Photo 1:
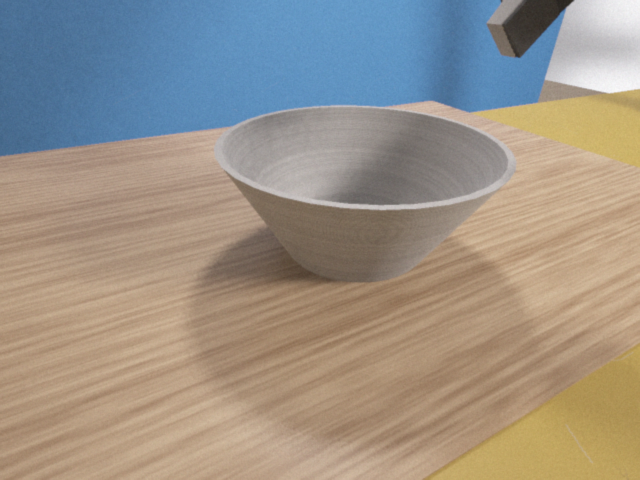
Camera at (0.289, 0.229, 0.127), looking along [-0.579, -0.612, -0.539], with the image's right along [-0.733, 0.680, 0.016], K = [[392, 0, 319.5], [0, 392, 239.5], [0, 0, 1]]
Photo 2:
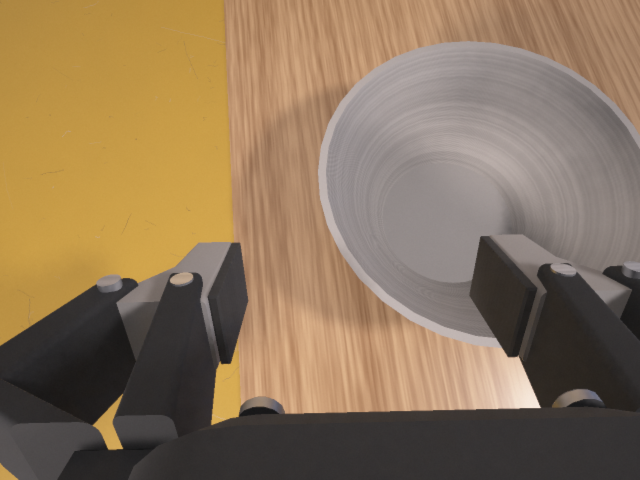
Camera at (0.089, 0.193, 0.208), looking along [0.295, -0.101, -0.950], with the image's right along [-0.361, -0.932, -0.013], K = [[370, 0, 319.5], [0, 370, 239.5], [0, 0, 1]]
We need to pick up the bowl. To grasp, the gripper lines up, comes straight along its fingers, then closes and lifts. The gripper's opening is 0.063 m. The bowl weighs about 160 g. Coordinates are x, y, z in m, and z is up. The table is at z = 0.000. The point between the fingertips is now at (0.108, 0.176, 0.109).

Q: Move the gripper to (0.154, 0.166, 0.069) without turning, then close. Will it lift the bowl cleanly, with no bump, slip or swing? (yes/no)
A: no

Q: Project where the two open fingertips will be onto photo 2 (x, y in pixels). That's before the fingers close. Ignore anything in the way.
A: (255, 187) and (406, 183)
